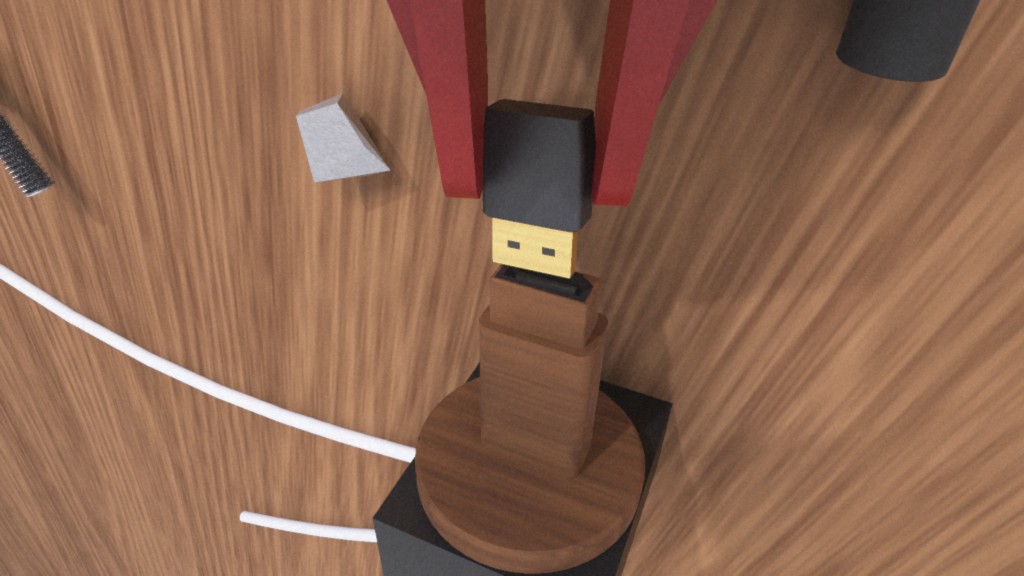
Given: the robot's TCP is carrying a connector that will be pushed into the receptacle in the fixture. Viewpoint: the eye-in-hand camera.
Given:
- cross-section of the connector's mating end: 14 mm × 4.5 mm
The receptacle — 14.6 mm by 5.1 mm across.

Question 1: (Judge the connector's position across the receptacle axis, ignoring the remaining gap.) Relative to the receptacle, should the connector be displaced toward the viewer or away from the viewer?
Away from the viewer
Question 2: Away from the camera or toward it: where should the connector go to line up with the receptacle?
Away from it
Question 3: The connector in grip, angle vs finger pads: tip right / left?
Right
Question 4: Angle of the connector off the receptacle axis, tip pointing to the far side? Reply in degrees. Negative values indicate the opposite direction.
-8
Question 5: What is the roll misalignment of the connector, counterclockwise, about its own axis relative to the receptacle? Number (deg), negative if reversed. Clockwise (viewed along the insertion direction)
0
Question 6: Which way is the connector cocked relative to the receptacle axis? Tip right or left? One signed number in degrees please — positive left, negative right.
-1
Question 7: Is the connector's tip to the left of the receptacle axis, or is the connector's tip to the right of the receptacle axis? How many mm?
Left, 2.0 mm
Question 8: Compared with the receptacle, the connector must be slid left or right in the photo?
Right
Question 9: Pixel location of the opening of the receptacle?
x=546, y=277
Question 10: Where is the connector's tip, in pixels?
x=535, y=265
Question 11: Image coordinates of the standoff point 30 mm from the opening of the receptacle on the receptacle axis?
x=556, y=118
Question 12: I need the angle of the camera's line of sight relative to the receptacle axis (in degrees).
53 degrees
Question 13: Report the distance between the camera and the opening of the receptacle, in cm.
11.8 cm
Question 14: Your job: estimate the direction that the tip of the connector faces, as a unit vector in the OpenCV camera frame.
[0.00, 0.86, 0.50]
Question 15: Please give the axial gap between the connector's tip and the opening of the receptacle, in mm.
4.7 mm
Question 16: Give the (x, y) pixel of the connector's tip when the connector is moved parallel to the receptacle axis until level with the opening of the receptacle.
x=534, y=286
